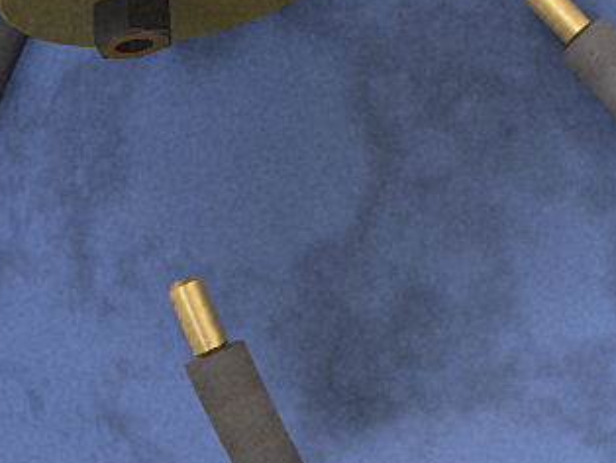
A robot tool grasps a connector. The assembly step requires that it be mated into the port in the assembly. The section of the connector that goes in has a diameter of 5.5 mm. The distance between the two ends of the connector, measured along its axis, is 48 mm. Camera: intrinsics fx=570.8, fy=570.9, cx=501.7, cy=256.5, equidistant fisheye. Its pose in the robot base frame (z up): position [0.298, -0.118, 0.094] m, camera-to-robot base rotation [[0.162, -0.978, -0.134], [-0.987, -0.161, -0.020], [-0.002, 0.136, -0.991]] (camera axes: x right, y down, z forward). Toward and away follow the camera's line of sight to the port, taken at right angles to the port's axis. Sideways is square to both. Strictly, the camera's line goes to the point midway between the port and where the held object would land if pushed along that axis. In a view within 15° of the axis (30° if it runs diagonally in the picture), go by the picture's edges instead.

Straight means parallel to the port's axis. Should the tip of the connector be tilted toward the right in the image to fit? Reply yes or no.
yes
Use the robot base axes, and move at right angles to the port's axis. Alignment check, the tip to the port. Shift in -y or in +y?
+y
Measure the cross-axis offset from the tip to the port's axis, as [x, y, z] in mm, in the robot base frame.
[-0.9, 2.7, 0.1]
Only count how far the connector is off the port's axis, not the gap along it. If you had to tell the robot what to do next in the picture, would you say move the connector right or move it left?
I'd say move it left.
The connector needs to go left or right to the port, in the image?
Left
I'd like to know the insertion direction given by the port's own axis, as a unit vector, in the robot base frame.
[0.95, 0.32, 0.00]
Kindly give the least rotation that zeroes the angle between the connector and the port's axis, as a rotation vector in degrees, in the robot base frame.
[0, 0, -12]
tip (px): (182, 279)
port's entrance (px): (134, 46)
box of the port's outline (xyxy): [114, 38, 154, 53]
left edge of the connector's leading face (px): (170, 285)
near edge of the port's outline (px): (133, 39)
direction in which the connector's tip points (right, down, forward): [-0.36, -0.93, -0.13]
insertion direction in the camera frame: [-0.16, -0.98, -0.13]
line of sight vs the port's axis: 71°
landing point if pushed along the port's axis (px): (150, 40)
